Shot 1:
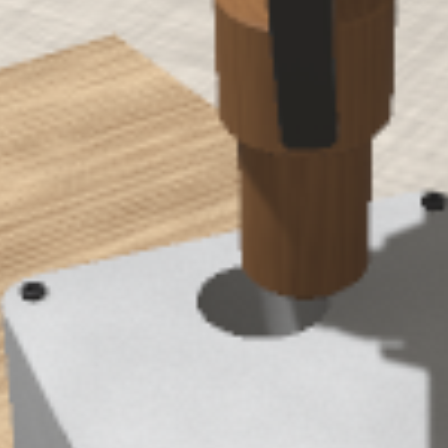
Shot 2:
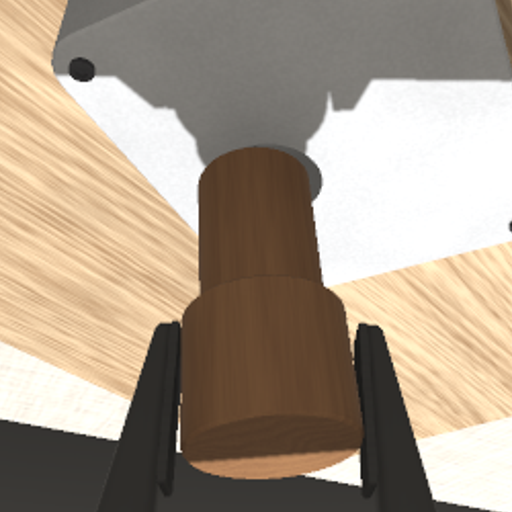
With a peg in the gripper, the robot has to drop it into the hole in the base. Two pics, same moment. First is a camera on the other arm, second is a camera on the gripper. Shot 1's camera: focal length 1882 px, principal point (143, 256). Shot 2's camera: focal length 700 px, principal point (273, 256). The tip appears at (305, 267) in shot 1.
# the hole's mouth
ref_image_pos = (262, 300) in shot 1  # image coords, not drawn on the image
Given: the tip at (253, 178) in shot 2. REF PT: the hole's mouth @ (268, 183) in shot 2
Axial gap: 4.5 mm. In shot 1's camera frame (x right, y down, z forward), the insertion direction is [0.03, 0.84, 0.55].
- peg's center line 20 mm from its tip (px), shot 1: (304, 156)
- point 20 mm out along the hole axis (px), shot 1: (262, 185)
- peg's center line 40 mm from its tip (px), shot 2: (269, 393)
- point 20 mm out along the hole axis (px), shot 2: (266, 272)
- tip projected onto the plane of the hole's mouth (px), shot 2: (253, 159)
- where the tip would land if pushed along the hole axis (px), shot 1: (304, 292)

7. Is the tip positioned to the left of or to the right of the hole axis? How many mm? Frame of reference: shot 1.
right, 6.3 mm

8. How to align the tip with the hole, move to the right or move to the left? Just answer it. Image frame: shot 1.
left

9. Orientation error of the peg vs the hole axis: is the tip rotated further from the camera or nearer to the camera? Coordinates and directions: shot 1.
further

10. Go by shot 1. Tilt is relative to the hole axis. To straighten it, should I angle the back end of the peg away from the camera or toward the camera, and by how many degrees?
Away from the camera, 4 degrees

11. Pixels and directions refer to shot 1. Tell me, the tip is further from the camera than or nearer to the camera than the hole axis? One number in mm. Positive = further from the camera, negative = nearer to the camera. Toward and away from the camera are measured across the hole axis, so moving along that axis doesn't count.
2.2

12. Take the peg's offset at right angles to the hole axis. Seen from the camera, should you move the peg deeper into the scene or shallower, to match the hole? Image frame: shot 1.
Shallower
